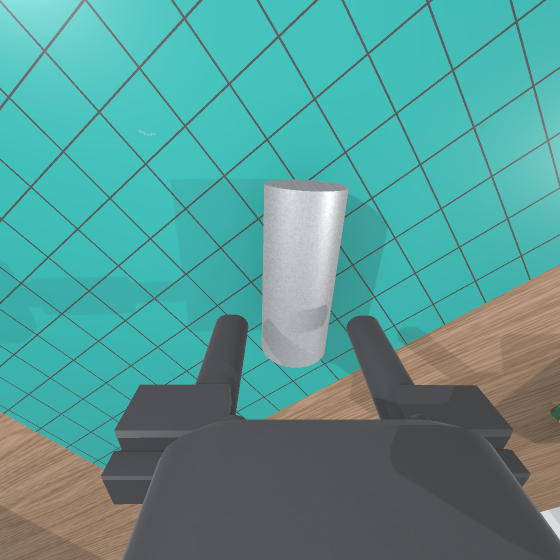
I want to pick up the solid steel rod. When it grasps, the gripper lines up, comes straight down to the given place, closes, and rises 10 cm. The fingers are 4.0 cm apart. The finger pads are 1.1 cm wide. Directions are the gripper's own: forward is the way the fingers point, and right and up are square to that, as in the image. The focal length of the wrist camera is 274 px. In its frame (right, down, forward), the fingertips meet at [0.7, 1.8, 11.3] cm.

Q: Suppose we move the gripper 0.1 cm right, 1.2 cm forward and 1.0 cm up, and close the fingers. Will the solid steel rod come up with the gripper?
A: No
